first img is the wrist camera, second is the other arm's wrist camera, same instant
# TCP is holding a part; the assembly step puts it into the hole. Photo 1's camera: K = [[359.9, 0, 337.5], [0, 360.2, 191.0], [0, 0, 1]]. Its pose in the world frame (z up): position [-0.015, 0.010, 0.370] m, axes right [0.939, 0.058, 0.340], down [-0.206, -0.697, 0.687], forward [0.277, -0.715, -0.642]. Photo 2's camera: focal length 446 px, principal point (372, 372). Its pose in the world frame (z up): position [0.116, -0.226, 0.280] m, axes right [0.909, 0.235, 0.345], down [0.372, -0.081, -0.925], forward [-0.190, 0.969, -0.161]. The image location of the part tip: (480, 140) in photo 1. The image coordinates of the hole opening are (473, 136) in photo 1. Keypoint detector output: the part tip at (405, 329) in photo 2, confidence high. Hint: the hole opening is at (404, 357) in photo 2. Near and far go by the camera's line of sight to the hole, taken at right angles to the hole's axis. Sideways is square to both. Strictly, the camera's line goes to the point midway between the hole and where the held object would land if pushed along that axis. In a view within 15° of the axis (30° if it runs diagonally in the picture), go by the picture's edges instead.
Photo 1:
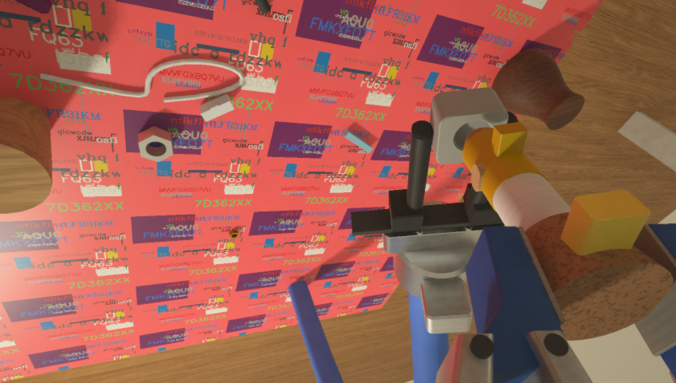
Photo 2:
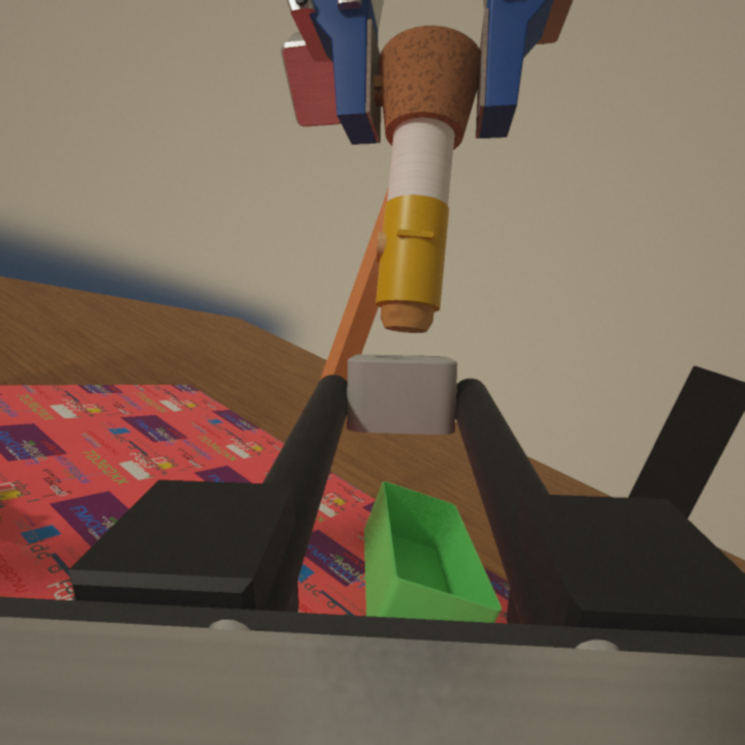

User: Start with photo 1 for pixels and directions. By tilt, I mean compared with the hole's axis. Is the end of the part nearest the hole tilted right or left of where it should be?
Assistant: left
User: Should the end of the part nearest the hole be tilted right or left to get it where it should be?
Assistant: right
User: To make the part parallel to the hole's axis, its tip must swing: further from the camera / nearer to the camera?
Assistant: Nearer
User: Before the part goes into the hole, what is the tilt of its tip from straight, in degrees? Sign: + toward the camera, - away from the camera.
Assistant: -5.3°
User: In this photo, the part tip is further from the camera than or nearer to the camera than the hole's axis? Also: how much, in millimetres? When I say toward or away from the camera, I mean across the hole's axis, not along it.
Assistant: 3.6 mm nearer
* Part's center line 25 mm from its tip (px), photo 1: (503, 172)
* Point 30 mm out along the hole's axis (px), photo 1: (492, 181)
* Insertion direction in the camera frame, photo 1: [-0.01, -0.72, 0.70]
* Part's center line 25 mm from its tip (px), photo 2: (413, 251)
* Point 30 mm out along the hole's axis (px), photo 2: (407, 258)
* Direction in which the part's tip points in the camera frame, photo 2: [-0.10, 0.99, -0.04]
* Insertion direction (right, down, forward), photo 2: [-0.02, 1.00, 0.09]
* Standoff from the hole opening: 8.5 mm
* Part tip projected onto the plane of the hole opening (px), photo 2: (404, 356)
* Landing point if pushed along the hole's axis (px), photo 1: (474, 129)
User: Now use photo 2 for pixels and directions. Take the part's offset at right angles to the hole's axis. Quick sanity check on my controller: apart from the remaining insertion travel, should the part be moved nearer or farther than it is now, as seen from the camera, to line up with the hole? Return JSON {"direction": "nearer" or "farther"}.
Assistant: {"direction": "nearer"}
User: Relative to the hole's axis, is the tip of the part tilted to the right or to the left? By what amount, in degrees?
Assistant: 3.8 degrees left
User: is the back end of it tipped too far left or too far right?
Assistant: right
